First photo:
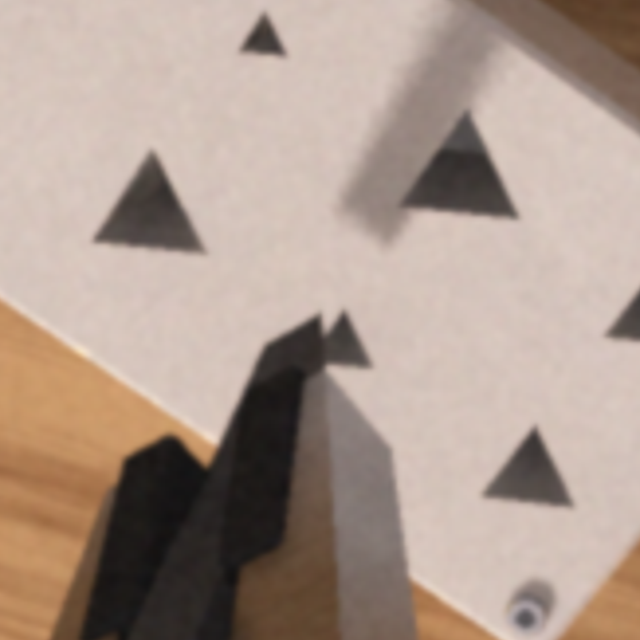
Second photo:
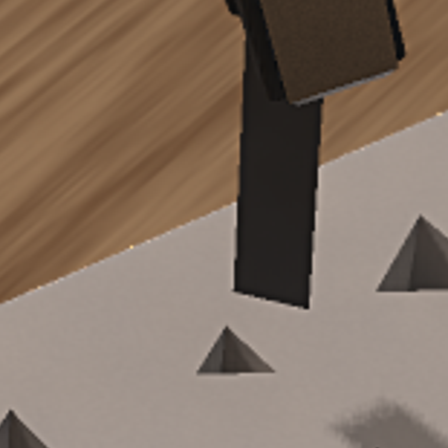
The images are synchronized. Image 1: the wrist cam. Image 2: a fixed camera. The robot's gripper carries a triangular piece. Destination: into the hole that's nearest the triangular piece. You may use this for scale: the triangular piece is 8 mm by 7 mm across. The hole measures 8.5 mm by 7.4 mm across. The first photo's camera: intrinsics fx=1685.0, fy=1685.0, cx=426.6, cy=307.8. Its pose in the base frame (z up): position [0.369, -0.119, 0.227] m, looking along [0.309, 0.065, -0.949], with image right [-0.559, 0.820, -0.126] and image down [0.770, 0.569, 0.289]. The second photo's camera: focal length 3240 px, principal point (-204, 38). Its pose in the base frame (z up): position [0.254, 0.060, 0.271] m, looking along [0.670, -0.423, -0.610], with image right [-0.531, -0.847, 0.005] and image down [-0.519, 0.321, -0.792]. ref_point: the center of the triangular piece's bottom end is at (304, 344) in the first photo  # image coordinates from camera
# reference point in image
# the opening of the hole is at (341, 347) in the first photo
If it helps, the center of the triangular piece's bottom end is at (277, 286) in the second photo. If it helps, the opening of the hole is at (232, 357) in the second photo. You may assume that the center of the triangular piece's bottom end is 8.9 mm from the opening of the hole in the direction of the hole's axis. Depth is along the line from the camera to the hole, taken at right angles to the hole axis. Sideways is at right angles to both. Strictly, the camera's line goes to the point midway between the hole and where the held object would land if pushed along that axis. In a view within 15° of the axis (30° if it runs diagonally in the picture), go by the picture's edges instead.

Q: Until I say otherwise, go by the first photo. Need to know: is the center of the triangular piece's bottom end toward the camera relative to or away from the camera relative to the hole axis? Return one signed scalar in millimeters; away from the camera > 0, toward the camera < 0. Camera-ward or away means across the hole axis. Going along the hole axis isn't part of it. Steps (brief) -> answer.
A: The first photo: tip at (304, 344), hole at (341, 347)
The second photo: tip at (277, 286), hole at (232, 357)
Let g be the gap along the axis, d the offset away from the first photo's camera, and s the offset to the right in the first photo
s ≈ -4.0 mm
In the first photo it looks 1.9 mm out along the axis: 0.36 g + 0.93 d + 0.03 s = 1.9
In the second photo it looks 7.9 mm out along the axis: 0.74 g + 0.46 d - 0.5 s = 7.9
Solving: g = 8.7 mm, d = -1.2 mm
Answer: -1.2
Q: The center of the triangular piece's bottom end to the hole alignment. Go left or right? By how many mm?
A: right, 4.0 mm
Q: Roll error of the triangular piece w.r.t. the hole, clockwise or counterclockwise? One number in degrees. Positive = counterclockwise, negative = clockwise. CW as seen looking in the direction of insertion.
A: -24
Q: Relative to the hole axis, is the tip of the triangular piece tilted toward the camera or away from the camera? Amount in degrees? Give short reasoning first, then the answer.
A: Tip at (304, 344)
50 mm back along its center line: (224, 544)
If it were straight, that would be at (191, 522)
The difference has a component of 2.2 px away from the camera
At about 10.29 px/mm, that's 2.2 / 10.29 = 0.2 mm
Its rear end leans asin(0.2 / 50) = 0° that way
Answer: 0°
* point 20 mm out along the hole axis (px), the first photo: (310, 404)
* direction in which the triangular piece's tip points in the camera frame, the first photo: [0.07, -0.33, 0.94]
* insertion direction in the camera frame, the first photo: [0.13, -0.29, 0.95]
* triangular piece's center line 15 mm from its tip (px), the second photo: (283, 178)
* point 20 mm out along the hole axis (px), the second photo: (249, 212)
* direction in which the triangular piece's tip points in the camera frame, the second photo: [0.05, 0.77, 0.64]
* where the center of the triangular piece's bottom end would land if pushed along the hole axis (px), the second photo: (269, 348)
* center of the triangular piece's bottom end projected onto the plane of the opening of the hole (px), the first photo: (318, 321)
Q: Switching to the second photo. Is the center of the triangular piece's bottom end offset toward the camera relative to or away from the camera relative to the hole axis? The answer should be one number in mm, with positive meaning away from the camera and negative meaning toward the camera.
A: +2.1
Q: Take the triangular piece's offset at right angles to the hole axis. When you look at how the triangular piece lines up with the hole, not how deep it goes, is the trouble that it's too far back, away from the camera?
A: Yes
